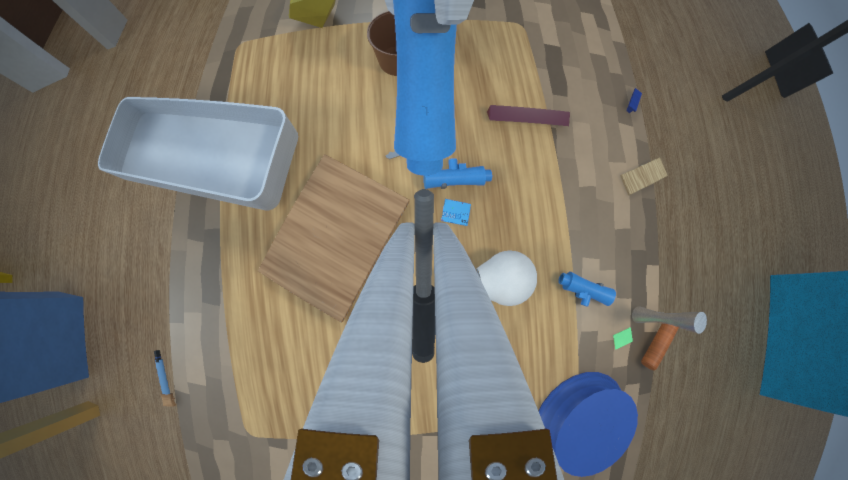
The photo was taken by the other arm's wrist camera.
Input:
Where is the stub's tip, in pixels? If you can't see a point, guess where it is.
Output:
(424,192)
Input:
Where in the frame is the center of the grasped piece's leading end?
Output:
(424,166)
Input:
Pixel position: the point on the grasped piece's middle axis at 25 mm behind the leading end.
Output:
(425,98)
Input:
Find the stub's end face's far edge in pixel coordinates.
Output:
(424,189)
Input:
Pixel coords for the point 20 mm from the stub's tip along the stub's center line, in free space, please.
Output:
(424,144)
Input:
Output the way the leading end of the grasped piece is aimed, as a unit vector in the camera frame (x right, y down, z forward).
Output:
[-0.01, 0.72, 0.70]
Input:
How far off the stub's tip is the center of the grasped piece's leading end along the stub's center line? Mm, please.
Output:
11.5 mm
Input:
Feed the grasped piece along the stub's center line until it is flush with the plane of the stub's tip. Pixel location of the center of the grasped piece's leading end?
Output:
(424,192)
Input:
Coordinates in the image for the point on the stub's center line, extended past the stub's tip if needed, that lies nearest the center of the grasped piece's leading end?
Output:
(424,166)
